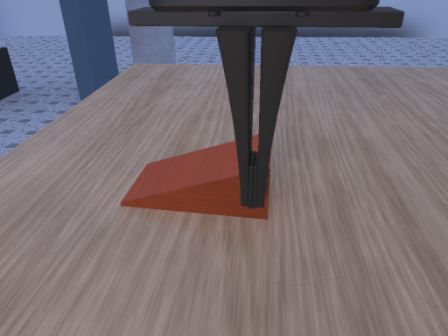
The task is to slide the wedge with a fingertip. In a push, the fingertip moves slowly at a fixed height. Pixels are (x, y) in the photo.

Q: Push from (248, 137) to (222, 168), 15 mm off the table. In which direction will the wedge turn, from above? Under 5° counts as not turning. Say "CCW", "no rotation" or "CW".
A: no rotation
